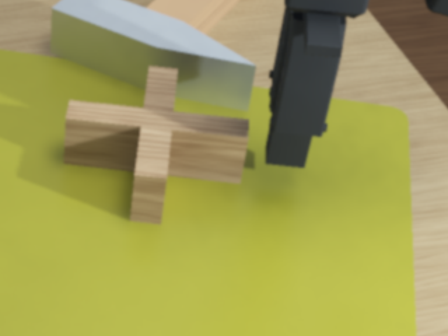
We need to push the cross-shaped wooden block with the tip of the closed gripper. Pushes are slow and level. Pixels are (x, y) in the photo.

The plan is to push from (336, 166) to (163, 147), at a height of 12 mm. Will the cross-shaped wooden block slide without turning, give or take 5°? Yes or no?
Yes
